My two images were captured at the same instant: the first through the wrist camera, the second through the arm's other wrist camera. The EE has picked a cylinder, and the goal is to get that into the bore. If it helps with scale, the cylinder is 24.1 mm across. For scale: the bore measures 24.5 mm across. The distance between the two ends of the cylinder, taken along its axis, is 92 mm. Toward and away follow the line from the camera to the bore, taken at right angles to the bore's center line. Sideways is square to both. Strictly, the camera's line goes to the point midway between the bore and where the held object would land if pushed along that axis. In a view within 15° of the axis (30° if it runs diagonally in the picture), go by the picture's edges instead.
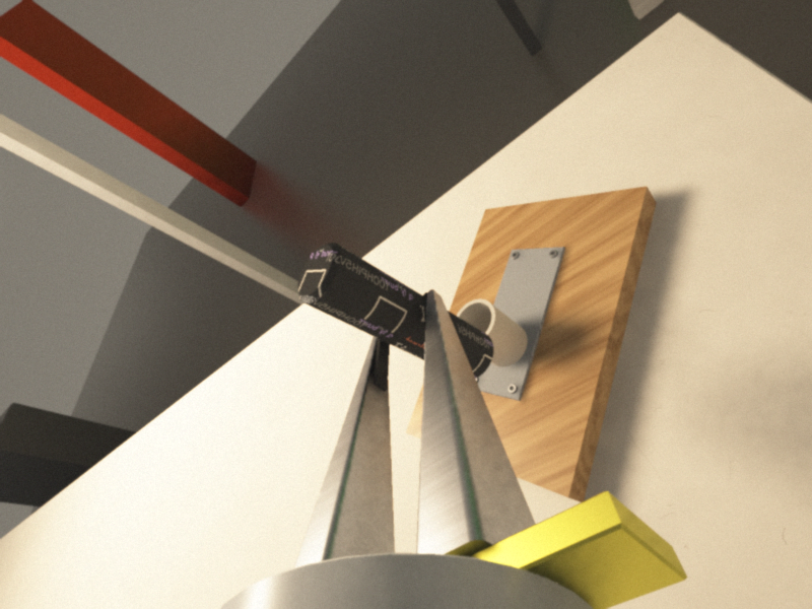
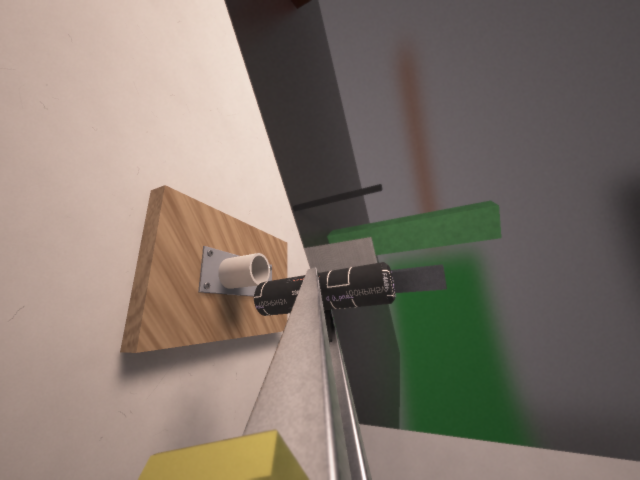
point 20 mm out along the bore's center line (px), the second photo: (279, 266)
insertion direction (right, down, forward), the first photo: [0.66, 0.43, 0.61]
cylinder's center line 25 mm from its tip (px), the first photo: (440, 338)
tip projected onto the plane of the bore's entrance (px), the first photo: (501, 373)
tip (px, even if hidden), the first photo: (475, 356)
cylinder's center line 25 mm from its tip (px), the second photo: (292, 295)
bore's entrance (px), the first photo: (473, 321)
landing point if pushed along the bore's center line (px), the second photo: (238, 300)
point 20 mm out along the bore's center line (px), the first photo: (452, 307)
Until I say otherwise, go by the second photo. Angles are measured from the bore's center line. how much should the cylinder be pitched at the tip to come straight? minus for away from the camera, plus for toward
+2°
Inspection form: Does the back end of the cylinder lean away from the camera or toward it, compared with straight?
The back end leans 2° toward the camera.
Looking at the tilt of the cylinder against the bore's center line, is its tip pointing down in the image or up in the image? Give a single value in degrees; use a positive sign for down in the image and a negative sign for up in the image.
2
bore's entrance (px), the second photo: (260, 269)
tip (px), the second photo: (262, 298)
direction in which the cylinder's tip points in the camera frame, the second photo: [-0.90, 0.20, 0.40]
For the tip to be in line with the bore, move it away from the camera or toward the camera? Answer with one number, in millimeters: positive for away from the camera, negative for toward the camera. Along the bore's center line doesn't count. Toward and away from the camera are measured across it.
30.4
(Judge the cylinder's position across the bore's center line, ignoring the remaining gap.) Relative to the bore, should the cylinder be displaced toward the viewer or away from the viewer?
Away from the viewer
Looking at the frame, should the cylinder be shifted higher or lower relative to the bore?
Higher
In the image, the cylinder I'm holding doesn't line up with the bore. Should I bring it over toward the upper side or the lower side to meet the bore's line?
upper
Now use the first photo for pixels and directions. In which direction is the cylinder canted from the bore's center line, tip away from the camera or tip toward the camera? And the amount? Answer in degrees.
1° toward
